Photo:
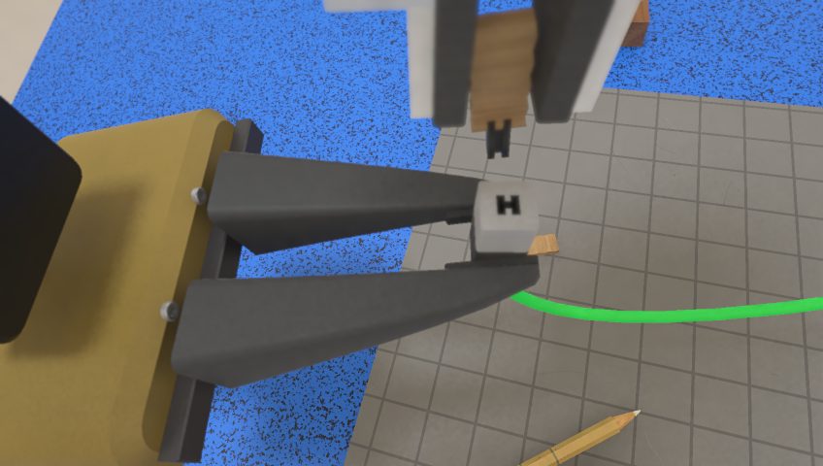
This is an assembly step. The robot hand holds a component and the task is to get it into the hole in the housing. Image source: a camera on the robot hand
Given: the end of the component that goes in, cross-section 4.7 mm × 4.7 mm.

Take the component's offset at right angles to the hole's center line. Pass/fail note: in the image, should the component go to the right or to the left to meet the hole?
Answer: To the right

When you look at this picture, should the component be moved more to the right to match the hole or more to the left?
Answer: right

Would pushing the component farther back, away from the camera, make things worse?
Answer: Yes

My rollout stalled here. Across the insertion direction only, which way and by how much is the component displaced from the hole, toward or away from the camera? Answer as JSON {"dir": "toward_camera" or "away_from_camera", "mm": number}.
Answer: {"dir": "away_from_camera", "mm": 11}

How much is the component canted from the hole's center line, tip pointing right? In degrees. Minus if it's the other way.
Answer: +6

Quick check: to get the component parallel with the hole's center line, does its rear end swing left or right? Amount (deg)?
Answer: 6° right

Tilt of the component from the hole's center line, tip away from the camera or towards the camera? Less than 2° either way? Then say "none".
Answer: away

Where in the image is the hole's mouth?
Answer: x=508, y=204

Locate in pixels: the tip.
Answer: x=497, y=150

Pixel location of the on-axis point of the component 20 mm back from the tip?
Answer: x=499, y=89

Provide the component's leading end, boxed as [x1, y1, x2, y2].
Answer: [485, 140, 508, 159]

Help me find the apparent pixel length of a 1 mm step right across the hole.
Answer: 4.6

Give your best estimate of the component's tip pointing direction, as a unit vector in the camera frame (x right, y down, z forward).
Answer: [0.14, 0.41, 0.90]

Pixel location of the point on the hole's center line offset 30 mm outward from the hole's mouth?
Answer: x=536, y=111

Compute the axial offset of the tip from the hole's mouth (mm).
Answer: 3

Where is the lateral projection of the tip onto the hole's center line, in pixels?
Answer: x=510, y=197

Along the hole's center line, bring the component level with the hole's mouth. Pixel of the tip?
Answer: x=495, y=158

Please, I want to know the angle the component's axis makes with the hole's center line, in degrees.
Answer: 7
